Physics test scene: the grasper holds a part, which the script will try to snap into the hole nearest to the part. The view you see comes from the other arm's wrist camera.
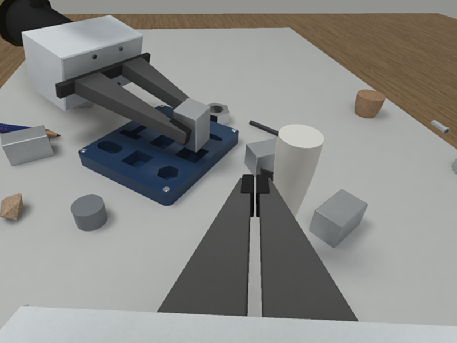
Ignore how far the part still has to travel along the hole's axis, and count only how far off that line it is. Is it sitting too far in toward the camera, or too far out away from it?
Too far out away from it
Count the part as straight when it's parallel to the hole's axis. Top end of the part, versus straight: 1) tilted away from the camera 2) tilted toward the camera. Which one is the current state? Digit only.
2
